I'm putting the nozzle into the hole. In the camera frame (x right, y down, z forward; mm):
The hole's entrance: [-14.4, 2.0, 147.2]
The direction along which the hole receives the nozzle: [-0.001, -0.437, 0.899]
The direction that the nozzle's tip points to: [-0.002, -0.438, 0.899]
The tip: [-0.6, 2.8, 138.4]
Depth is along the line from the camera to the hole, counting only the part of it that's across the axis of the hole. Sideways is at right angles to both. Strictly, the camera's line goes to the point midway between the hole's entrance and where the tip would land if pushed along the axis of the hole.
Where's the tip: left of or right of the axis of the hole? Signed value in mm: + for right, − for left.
13.3
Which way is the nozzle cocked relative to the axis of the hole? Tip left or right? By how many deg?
0°
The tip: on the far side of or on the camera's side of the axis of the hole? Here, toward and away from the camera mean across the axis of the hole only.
Camera's side
